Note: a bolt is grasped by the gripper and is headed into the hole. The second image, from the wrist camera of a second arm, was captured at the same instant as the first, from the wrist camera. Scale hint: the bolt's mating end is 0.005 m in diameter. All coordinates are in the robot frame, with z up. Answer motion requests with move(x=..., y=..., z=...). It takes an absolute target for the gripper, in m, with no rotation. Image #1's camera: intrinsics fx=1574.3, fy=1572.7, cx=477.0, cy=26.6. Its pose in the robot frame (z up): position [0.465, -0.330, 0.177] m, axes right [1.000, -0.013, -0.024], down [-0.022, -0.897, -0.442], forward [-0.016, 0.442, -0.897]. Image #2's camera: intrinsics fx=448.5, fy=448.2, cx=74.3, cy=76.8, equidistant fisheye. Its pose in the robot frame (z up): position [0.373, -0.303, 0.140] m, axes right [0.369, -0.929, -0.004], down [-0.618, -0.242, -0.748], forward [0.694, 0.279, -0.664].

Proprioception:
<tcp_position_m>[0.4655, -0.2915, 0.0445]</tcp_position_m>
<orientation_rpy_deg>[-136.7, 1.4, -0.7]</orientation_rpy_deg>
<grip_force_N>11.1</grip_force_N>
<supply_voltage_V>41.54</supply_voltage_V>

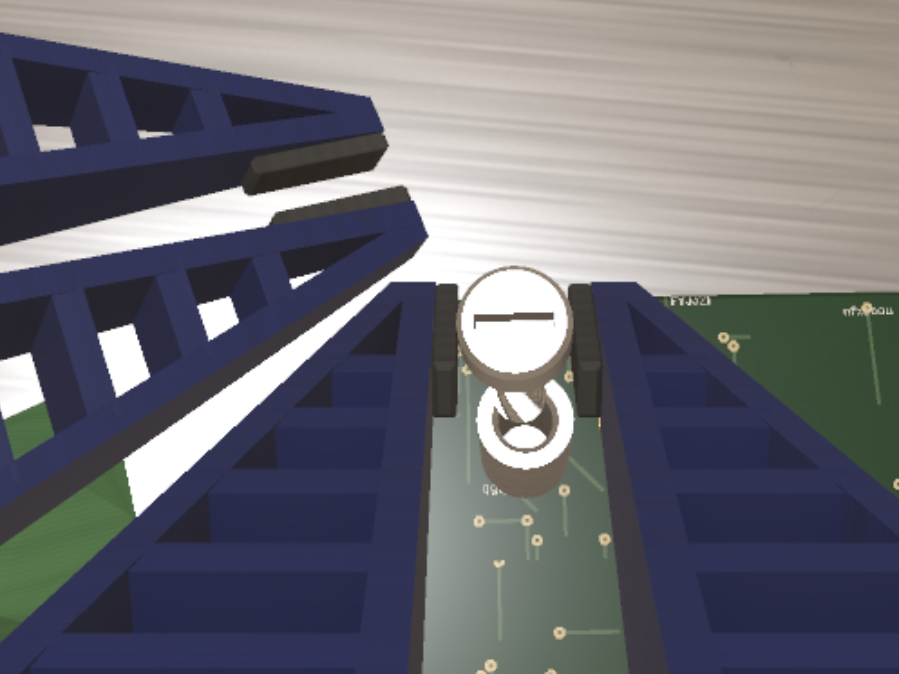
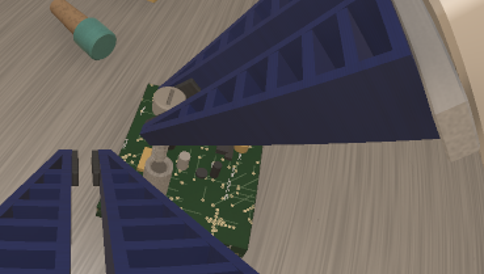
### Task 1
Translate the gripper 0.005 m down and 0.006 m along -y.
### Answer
move(x=0.4655, y=-0.2975, z=0.0395)
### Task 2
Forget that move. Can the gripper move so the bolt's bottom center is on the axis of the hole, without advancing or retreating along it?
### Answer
move(x=0.4660, y=-0.2924, z=0.0445)
